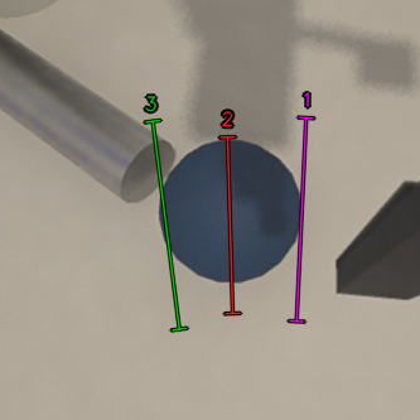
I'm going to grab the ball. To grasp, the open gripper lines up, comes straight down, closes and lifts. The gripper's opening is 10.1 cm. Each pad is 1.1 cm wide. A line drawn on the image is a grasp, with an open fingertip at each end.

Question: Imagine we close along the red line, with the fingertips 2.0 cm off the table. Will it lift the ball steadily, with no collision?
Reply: Yes
